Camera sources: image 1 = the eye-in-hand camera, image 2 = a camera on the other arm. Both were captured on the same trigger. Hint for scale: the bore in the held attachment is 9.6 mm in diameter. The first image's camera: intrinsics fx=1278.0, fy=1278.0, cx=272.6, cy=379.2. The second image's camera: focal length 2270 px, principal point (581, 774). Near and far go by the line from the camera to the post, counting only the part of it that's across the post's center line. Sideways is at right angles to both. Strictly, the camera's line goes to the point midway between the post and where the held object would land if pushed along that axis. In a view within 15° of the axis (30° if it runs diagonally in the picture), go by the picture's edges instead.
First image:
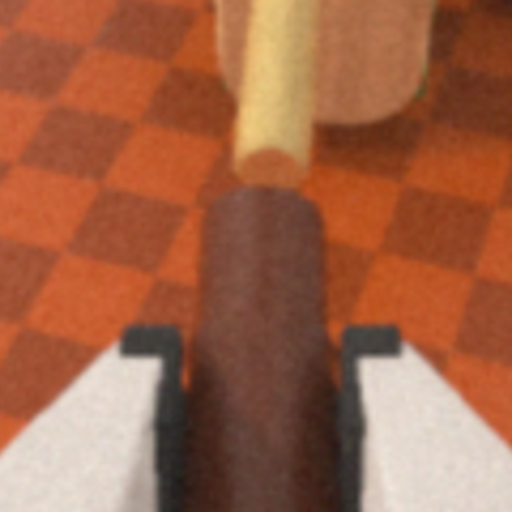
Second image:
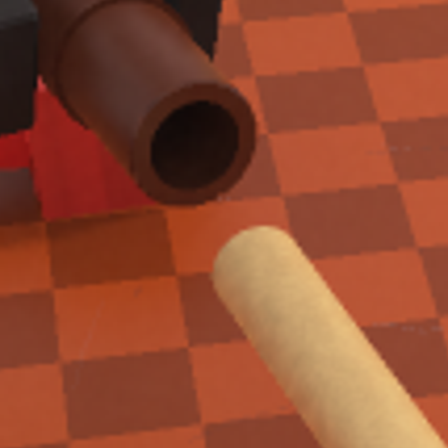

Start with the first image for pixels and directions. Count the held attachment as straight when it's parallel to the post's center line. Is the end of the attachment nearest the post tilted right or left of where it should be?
left

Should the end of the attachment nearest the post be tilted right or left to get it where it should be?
right

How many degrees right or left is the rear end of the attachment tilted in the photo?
4° right.

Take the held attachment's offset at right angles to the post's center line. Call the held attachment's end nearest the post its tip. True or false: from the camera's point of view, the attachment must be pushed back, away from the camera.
True

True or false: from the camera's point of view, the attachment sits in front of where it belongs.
True

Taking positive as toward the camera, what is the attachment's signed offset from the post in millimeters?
+5.1 mm
